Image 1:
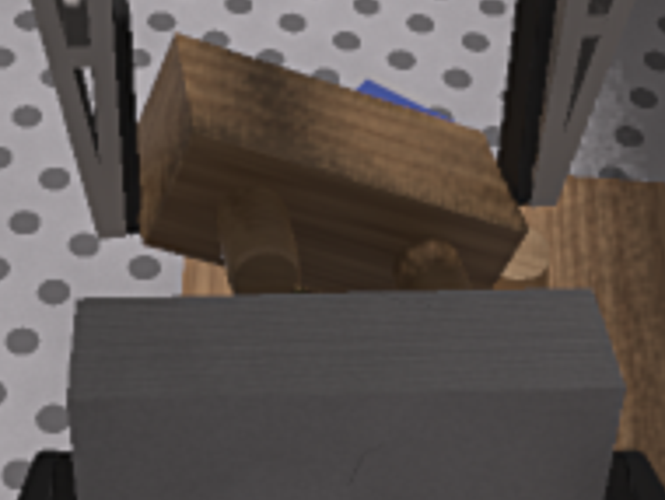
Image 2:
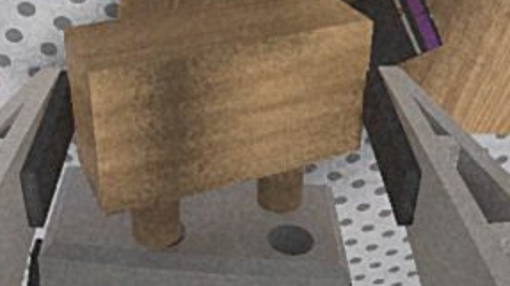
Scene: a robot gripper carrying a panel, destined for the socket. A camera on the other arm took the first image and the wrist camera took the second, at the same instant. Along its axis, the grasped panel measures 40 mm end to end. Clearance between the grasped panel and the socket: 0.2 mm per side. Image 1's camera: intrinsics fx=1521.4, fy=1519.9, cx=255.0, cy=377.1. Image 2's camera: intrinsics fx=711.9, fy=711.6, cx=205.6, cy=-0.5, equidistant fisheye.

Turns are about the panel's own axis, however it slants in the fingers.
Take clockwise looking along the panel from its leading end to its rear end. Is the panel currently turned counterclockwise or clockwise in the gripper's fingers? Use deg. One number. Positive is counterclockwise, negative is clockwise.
-23
